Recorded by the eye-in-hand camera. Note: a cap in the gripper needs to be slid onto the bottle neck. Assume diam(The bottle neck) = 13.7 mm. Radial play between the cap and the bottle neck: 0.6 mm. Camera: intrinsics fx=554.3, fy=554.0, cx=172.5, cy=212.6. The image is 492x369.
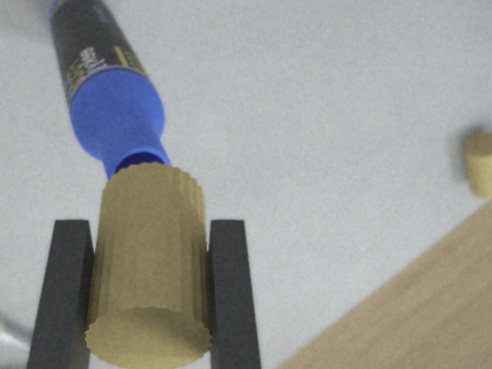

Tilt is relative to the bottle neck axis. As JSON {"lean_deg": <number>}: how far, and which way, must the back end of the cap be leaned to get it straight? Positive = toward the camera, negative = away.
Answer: {"lean_deg": 9}

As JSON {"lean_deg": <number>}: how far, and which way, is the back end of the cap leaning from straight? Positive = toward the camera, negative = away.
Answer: {"lean_deg": -9}

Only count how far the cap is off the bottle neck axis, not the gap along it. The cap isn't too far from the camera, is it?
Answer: No, it isn't.

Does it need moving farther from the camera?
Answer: Yes.

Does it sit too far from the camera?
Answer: No.

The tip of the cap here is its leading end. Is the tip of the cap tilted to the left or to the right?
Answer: The tip is tilted to the right.

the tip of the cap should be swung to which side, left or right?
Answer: left

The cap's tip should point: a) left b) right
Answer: a
